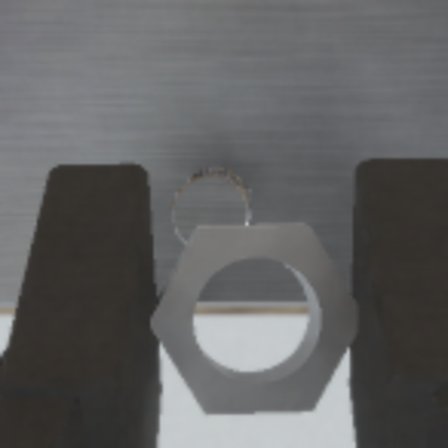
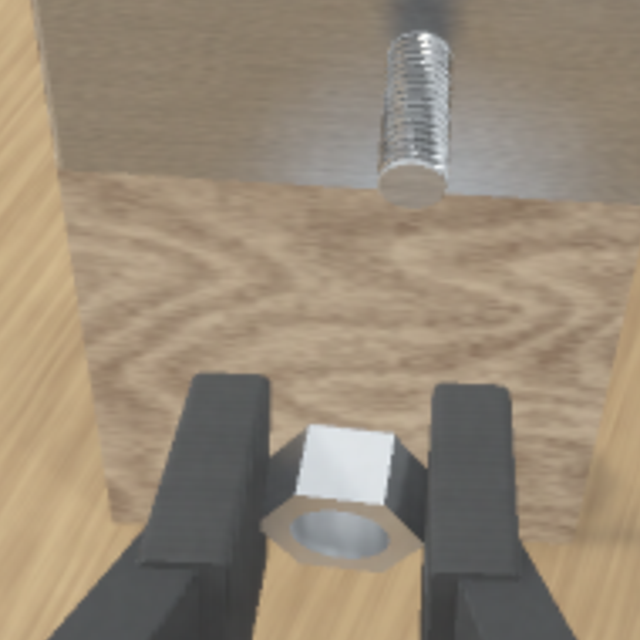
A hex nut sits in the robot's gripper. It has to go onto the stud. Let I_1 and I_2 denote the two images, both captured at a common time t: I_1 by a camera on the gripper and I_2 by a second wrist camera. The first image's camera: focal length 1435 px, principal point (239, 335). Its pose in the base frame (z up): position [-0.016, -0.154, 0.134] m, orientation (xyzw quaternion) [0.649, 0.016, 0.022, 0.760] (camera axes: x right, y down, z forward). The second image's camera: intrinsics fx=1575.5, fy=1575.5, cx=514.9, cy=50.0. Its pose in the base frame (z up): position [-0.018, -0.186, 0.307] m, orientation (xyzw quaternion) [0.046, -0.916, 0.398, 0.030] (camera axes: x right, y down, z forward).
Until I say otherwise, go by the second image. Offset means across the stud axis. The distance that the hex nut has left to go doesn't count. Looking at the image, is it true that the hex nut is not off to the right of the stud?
Yes
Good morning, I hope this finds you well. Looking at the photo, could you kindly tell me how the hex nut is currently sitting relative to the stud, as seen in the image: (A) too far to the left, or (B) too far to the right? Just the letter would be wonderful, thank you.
A
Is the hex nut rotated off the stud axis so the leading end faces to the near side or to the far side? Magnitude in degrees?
near side, 3 degrees
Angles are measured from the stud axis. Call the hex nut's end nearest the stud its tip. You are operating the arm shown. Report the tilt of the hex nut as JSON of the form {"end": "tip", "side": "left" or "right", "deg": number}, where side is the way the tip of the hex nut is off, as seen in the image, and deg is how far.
{"end": "tip", "side": "right", "deg": 5}
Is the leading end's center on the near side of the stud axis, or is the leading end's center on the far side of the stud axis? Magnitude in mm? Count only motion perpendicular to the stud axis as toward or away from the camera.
near side, 5.6 mm
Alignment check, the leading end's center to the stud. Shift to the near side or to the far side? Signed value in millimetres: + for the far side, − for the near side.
5.6
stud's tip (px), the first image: (210, 214)
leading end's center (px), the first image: (249, 312)
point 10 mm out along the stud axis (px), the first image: (208, 220)
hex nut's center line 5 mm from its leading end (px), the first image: (254, 317)
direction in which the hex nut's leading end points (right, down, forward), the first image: [-0.07, -0.10, 0.99]
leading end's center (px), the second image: (352, 464)
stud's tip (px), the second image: (412, 186)
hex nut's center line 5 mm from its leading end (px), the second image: (345, 505)
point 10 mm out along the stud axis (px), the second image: (408, 243)
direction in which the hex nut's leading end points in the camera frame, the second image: [0.09, -0.72, 0.69]
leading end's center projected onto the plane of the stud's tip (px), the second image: (378, 156)
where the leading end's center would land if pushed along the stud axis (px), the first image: (249, 259)
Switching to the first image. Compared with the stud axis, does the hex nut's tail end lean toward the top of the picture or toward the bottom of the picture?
up
